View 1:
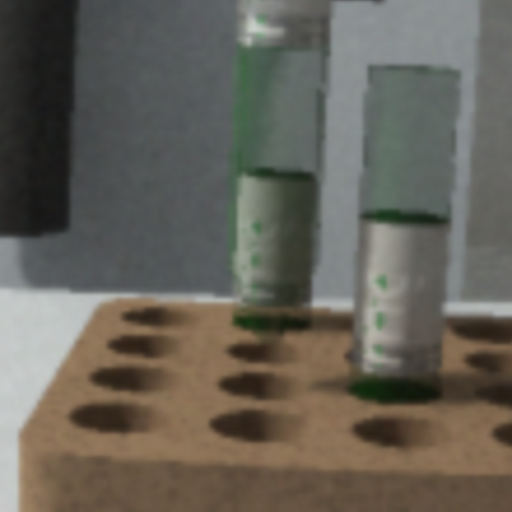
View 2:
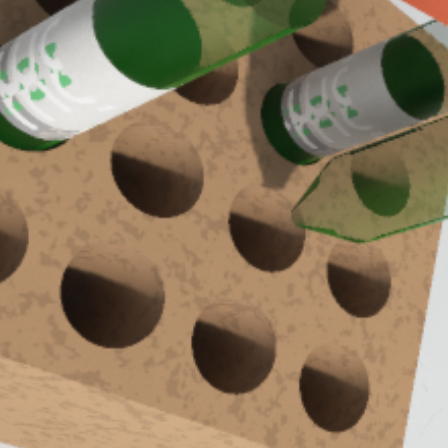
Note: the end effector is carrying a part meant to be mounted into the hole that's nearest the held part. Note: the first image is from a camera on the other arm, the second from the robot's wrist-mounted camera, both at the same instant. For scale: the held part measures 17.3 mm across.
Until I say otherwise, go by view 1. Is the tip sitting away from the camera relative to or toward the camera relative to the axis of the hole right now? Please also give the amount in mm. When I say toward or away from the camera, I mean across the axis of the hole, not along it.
0.3 mm toward
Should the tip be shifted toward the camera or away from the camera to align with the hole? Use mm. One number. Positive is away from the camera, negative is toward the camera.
+0.3
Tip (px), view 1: [268, 342]
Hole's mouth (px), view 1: [265, 386]
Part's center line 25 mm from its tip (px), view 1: [274, 214]
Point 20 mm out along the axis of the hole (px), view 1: [269, 285]
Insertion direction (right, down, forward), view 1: [-0.06, 0.99, 0.09]
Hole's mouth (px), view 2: [268, 227]
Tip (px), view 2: [299, 216]
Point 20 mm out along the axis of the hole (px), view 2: [337, 204]
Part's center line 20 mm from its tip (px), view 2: [371, 193]
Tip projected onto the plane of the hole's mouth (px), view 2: [270, 226]
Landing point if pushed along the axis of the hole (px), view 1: [266, 386]
